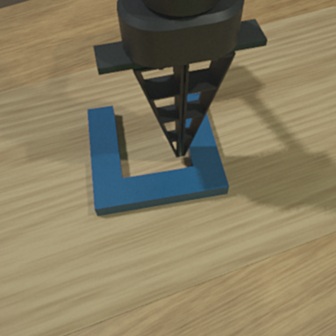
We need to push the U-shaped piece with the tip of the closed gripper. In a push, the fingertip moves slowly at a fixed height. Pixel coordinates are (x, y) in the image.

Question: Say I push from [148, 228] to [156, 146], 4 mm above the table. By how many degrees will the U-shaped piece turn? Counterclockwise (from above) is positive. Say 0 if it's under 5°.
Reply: 0
